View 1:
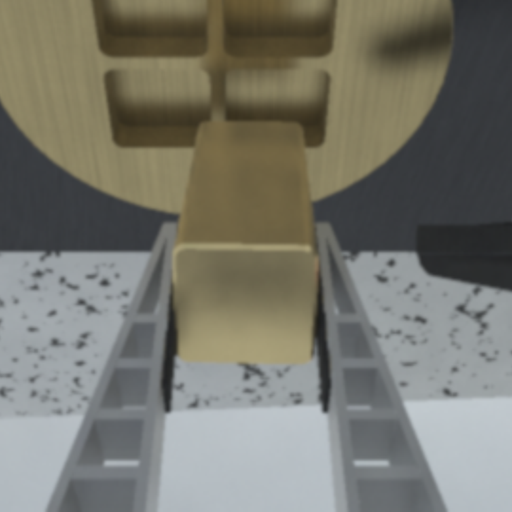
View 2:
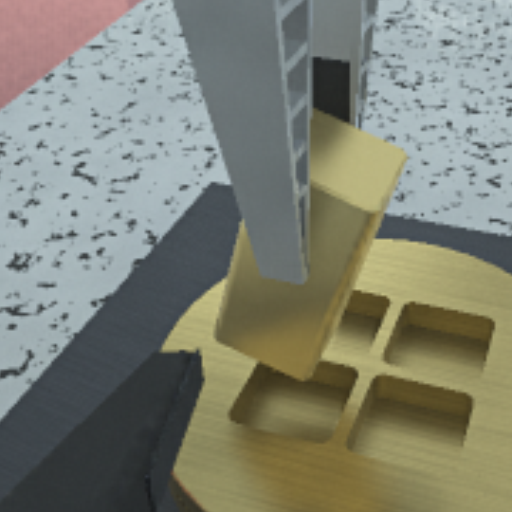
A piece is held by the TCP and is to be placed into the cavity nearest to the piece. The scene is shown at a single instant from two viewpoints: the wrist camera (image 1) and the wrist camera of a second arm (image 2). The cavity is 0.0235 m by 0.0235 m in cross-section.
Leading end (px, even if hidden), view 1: (250, 167)
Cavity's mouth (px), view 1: (276, 110)
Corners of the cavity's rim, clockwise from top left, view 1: (223, 69), (331, 69), (324, 148), (225, 148)
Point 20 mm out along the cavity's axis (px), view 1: (279, 173)
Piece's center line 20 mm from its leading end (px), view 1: (248, 216)
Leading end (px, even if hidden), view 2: (278, 328)
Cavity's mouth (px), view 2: (295, 393)
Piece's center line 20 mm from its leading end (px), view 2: (300, 262)
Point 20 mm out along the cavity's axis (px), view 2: (290, 326)
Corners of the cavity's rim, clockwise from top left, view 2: (266, 347), (361, 368), (327, 446), (223, 420)
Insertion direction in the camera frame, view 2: [-0.01, 0.75, 0.66]
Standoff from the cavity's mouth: 13 mm
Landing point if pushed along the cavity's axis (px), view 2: (282, 369)
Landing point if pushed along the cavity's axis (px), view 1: (250, 128)
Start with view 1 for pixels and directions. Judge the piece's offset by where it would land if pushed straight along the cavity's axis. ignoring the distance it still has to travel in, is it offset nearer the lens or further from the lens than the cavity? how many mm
further from the lens, 5 mm
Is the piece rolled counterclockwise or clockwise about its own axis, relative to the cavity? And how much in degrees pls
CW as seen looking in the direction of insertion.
0°
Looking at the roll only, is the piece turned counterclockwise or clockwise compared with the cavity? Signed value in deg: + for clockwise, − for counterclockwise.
0
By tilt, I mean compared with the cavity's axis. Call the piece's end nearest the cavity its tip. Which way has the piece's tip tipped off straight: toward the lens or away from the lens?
Away from the lens, by 17°.
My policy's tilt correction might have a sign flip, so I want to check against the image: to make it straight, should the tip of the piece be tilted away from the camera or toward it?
The tip should be tilted toward the camera.
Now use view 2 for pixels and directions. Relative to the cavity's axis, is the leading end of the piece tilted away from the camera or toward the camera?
Away
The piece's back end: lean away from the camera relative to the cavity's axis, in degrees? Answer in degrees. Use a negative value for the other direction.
-6
